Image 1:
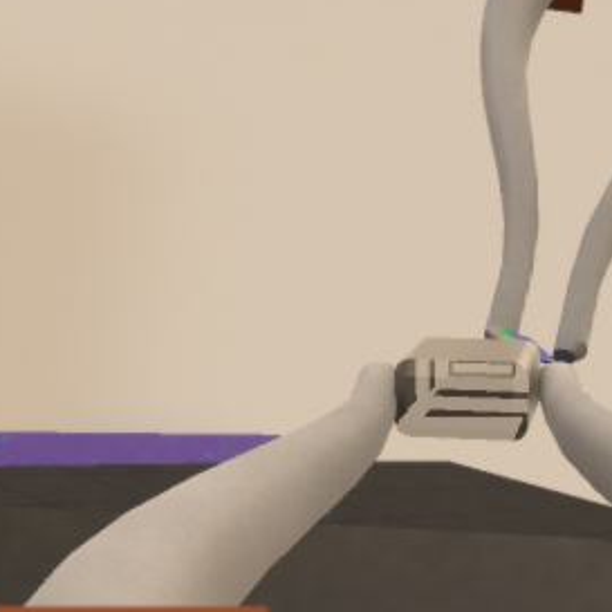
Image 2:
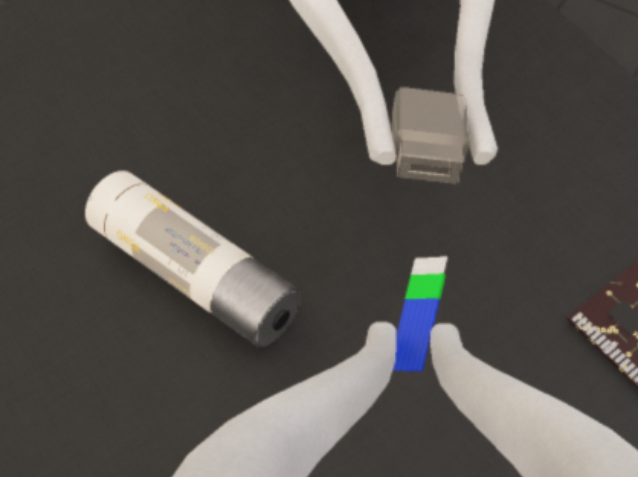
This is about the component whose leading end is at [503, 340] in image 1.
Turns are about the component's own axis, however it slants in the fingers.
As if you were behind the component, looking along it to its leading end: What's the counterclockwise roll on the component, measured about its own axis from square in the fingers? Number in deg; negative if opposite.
+30
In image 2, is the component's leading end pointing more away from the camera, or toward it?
away
